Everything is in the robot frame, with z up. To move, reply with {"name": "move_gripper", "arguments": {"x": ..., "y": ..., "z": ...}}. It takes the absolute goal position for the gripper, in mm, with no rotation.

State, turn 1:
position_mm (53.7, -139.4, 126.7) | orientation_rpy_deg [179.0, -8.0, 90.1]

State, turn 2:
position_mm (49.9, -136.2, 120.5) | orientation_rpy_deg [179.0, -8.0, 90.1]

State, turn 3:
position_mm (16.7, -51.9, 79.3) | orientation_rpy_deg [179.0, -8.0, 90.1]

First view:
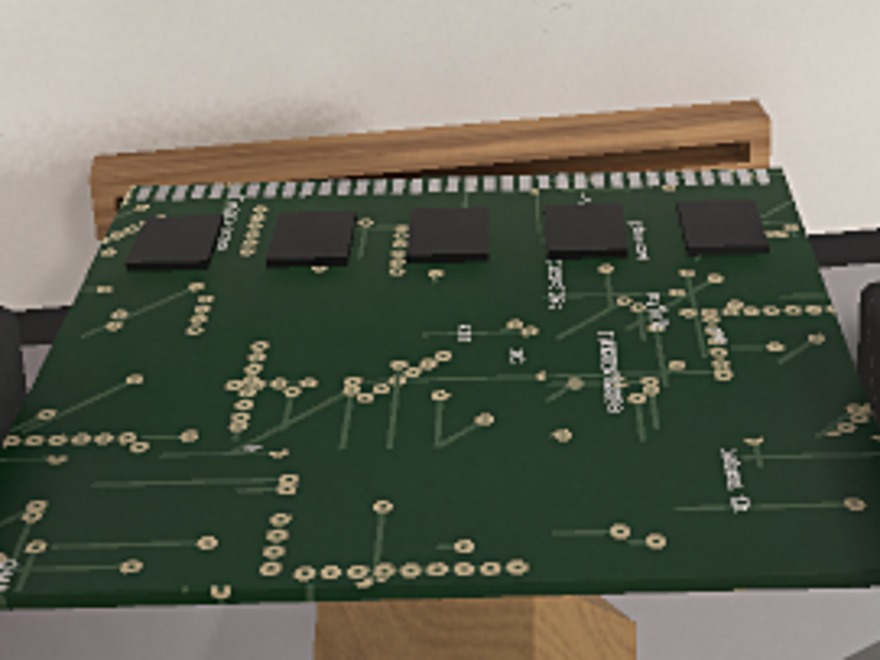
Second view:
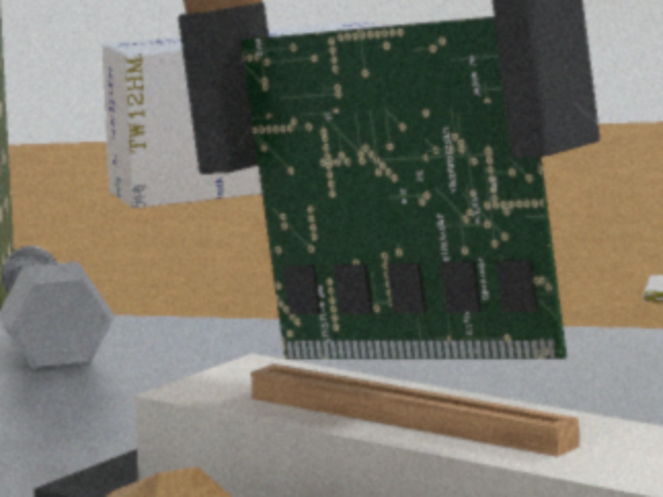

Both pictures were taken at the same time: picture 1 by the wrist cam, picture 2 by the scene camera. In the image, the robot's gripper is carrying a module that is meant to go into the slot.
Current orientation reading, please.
[179.0, -8.0, 90.1]
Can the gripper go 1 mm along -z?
{"name": "move_gripper", "arguments": {"x": 16.7, "y": -51.9, "z": 78.3}}
